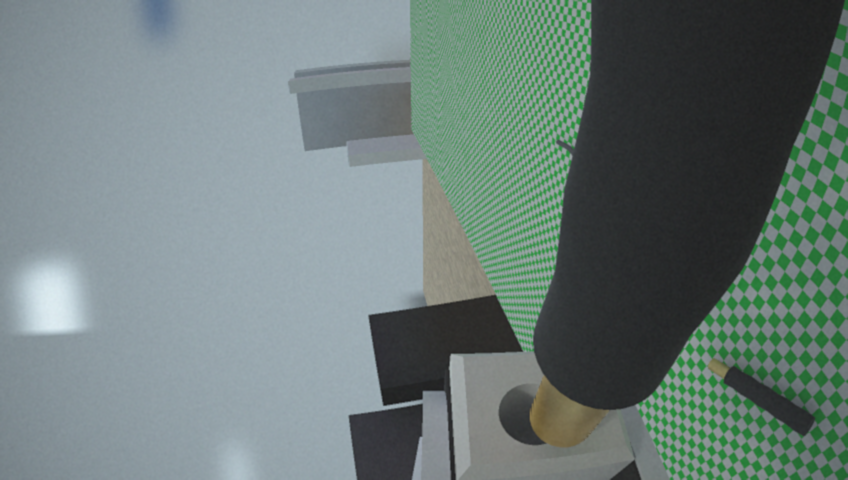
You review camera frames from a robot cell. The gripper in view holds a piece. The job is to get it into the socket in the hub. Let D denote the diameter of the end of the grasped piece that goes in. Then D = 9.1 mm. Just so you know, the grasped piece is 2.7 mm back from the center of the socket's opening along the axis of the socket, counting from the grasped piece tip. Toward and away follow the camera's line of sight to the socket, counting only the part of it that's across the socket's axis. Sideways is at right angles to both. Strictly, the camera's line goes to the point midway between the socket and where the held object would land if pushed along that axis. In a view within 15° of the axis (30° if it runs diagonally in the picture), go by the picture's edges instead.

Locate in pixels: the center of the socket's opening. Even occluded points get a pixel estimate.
(533, 413)

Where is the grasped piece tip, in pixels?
(562, 417)

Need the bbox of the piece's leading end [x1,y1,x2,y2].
[531, 389, 592, 446]

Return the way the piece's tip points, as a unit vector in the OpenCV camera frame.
[0.07, 0.74, 0.67]

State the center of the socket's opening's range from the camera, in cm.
5.7 cm

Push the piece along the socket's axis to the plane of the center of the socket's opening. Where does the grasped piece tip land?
(557, 425)

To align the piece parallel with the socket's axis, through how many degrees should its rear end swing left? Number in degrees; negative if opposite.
-1

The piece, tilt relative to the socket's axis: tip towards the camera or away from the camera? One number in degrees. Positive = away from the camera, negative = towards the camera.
5

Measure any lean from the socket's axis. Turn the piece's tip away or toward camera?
toward

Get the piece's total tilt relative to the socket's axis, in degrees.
5
